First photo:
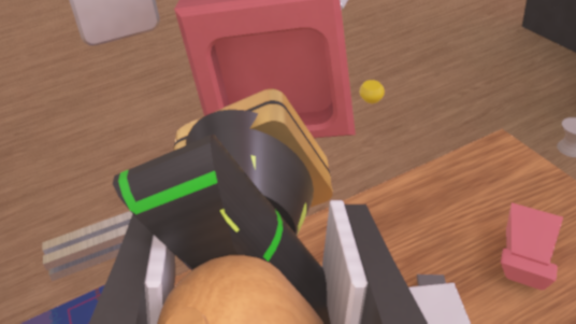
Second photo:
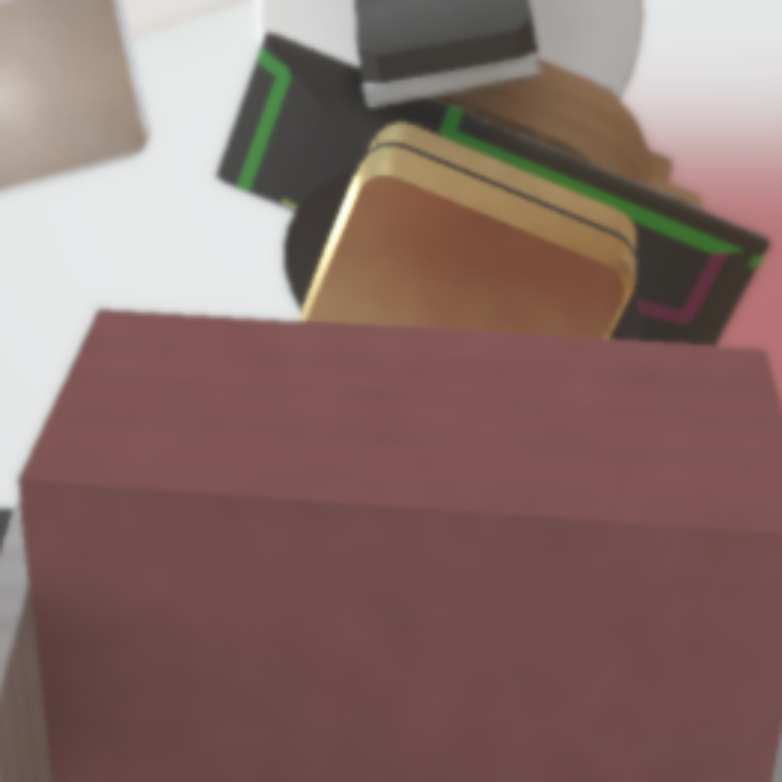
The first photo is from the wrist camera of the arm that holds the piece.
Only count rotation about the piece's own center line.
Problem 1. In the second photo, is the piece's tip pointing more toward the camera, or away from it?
toward
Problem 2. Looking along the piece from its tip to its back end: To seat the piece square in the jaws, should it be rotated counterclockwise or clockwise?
counterclockwise
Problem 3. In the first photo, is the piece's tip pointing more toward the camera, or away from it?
away
